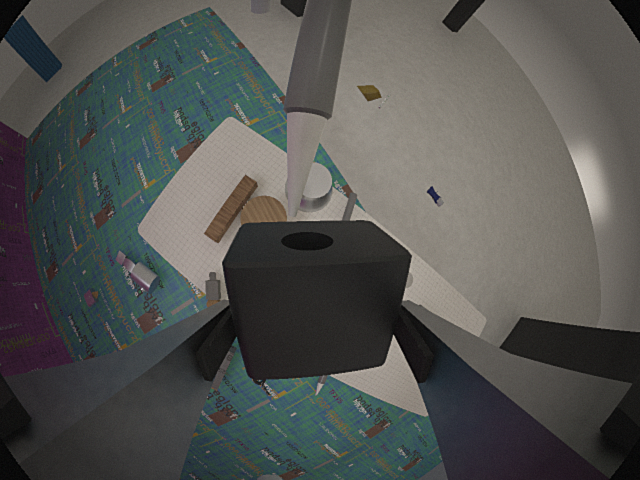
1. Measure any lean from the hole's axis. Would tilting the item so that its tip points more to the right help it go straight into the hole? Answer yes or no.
yes
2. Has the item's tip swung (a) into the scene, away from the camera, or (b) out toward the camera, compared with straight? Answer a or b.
b
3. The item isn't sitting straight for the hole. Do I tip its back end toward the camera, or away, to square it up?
Toward
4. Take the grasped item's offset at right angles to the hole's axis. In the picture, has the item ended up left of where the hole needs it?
Yes
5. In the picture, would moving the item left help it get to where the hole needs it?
No
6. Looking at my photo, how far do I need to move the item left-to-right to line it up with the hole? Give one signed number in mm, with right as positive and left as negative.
+4.0 mm
